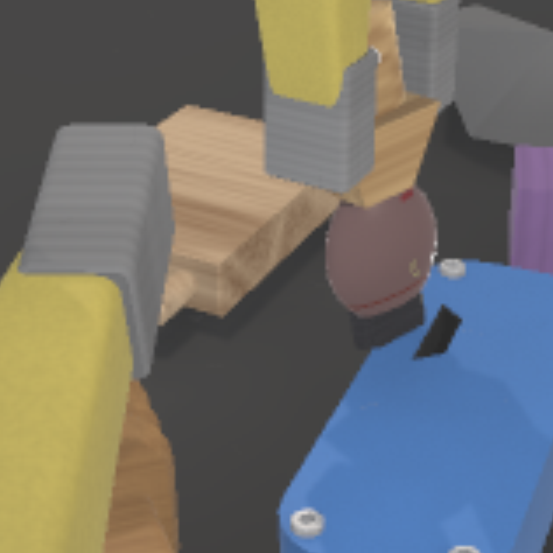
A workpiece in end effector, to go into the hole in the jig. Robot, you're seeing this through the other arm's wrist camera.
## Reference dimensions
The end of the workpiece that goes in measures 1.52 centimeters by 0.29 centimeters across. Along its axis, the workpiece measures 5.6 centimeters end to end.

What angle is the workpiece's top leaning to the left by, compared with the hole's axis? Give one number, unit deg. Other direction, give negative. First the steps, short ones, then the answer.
Leading end at (396, 334)
20 mm back along its center line: (378, 226)
If it were straight, that would be at (401, 228)
The difference has a component of 22.7 px to the left
At about 6.26 px/mm, that's 22.7 / 6.26 = 3.6 mm
Its top leans asin(3.6 / 20) = 10° that way, so its leading end points to the right
=> 10
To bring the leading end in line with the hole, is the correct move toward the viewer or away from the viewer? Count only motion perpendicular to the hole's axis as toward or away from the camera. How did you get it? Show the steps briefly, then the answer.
Leading end at (396, 334), hole at (440, 333)
Gap along the axis ≈ 1.1 mm
Pushed straight in, it lands at (396, 339)
Its miss has a component of 8.1 px toward the viewer
Scale that way ≈ 3.22 px/mm
Offset = 8.1 / 3.22 = 2.5 mm
=> away
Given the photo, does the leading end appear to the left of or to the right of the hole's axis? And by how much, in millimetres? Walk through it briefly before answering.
Leading end at (396, 334), hole at (440, 333)
Gap along the axis ≈ 1.1 mm
Pushed straight in, it lands at (396, 339)
Its miss has a component of 44.1 px to the left
Scale that way ≈ 5.98 px/mm
Offset = 44.1 / 5.98 = 7.4 mm
=> left, 7.4 mm
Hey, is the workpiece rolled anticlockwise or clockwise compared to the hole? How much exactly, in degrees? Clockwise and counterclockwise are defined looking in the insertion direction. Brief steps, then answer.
Across its leading end, its midline runs from (364, 350) to (427, 317)
Matched to the hole, that would run from (383, 355) to (408, 313)
So it's rolled about 33° clockwise
=> clockwise, 33°
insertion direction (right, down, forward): [-0.05, 0.86, 0.50]
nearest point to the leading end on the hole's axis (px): (441, 328)
